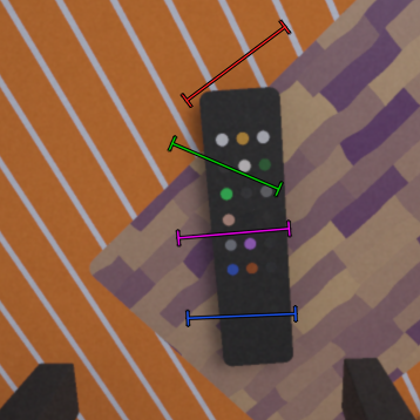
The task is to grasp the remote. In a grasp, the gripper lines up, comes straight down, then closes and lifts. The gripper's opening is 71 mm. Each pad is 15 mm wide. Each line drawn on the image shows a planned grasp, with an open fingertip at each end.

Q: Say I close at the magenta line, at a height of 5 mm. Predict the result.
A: It's held firmly, and lifts cleanly.
